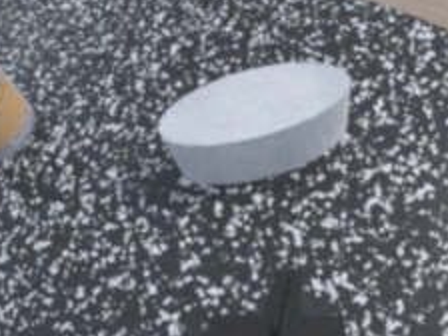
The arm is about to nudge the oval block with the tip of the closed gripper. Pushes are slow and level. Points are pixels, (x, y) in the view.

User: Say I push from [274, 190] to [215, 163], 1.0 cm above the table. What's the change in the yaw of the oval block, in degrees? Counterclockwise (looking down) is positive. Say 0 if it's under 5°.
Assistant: -15
